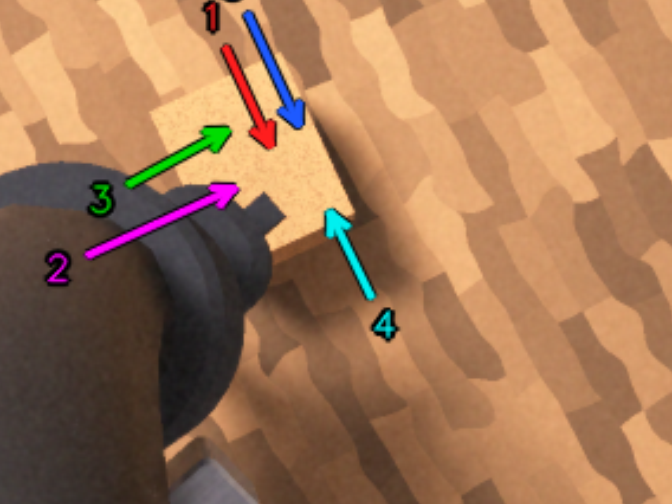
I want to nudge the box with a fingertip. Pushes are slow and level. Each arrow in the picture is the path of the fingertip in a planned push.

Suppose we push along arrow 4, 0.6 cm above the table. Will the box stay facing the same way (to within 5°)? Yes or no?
No
